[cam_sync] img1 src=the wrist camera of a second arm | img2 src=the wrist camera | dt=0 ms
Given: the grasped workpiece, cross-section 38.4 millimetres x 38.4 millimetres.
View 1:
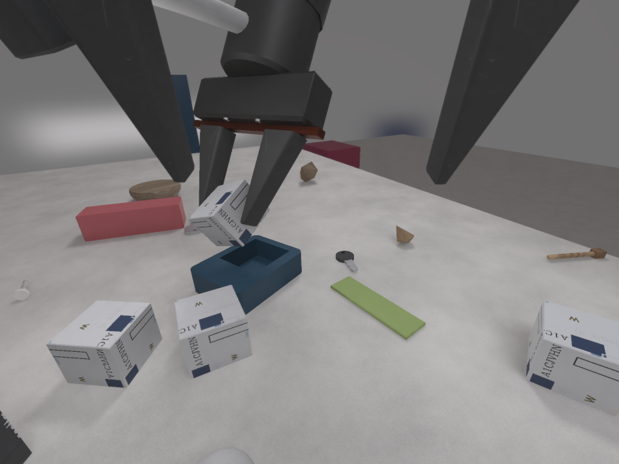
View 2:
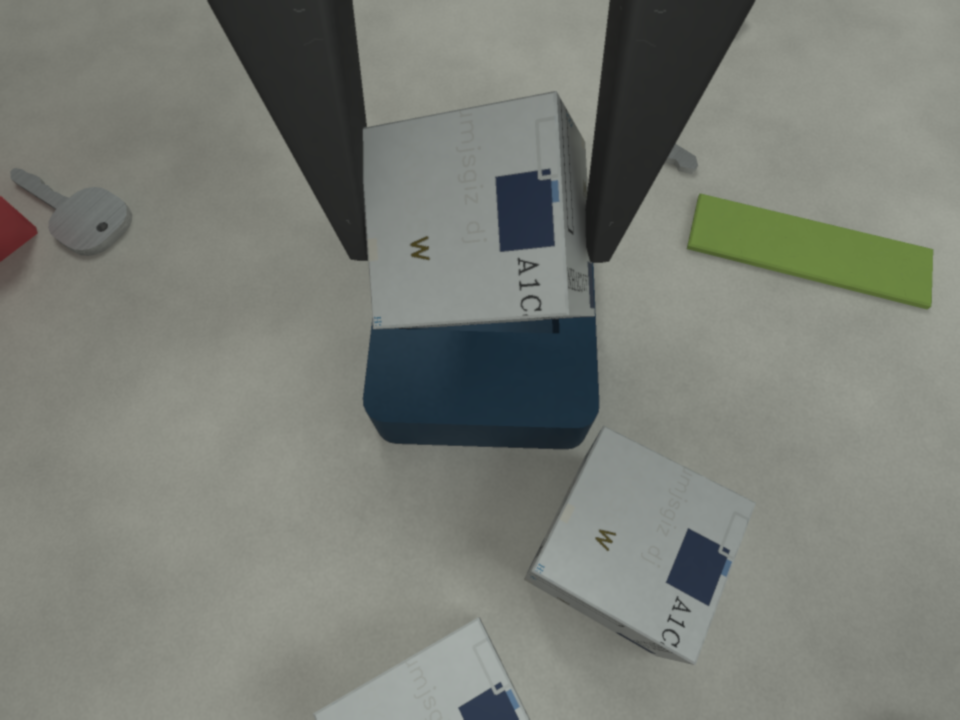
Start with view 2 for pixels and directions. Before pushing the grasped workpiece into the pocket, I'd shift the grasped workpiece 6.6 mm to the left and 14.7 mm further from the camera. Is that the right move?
Not yet. Tilt the grasped workpiece's back end 17.6° to the right and 27.2° further from the camera, pivoting on its bottom. Then make that move, and push it straight in.
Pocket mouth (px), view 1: [254, 254]
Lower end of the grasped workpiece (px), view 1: [243, 228]
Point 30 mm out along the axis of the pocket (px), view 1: [251, 224]
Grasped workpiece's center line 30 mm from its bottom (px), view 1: [217, 201]
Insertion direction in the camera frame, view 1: [0.03, 0.90, 0.44]
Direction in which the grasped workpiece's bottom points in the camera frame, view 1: [0.52, 0.67, 0.52]
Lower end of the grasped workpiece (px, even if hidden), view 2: [507, 239]
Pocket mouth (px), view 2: [481, 262]
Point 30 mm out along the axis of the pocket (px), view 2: [480, 197]
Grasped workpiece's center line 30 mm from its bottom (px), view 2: [462, 219]
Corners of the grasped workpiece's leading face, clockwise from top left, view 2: [428, 169], [583, 145], [592, 314], [438, 324]
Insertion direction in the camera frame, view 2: [0.01, 0.39, 0.92]
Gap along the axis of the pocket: 33.4 mm
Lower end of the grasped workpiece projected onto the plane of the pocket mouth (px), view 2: [504, 307]
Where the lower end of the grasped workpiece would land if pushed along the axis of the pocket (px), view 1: [248, 263]
